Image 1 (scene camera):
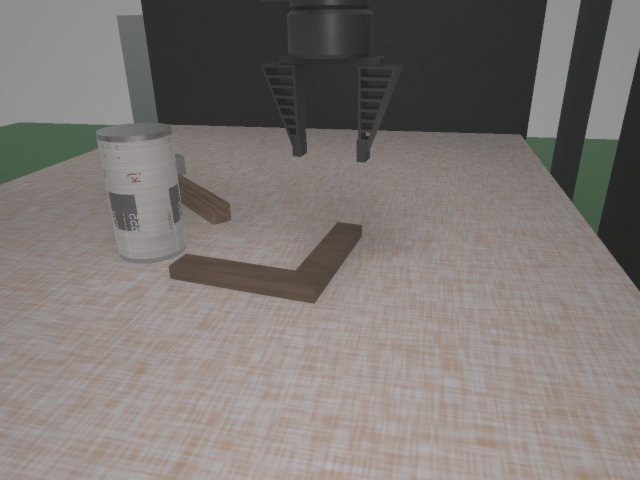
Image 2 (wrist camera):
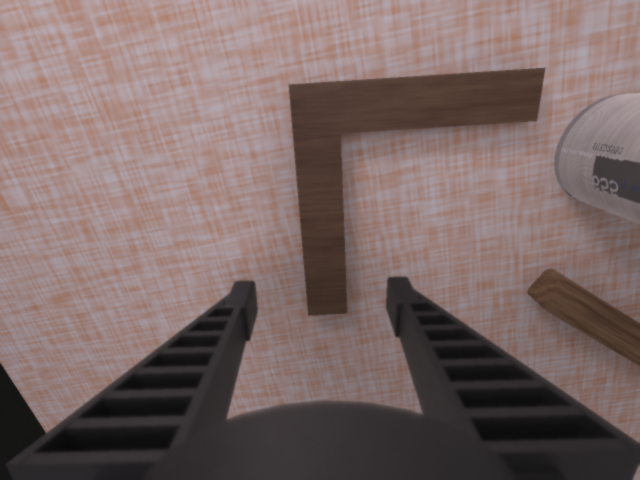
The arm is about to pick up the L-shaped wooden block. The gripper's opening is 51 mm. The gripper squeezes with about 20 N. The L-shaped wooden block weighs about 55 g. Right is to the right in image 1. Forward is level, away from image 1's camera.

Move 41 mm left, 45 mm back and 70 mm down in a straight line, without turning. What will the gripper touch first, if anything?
Nothing
